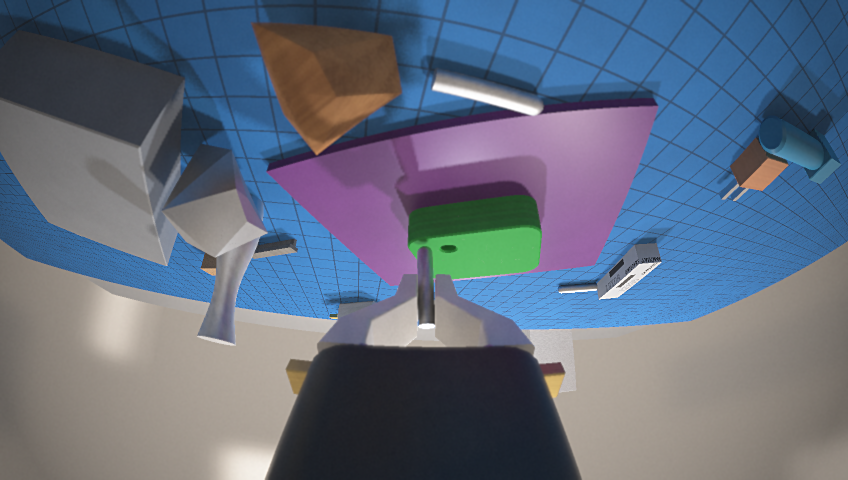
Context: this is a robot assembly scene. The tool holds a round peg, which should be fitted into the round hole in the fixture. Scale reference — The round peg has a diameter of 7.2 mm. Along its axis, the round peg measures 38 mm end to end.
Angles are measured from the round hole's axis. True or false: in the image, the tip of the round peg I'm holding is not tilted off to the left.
False

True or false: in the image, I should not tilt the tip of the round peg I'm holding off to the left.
True

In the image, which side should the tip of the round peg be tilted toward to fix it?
Right

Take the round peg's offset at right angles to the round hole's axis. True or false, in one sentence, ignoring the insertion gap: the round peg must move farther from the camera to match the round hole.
True, it must move farther from the camera.

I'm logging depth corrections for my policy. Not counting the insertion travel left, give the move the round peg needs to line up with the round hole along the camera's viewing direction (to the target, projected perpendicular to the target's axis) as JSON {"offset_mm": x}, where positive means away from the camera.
{"offset_mm": 5.8}

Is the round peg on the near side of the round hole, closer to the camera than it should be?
Yes

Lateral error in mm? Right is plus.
-11.3 mm

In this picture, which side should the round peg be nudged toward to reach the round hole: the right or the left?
It should be nudged toward the right.
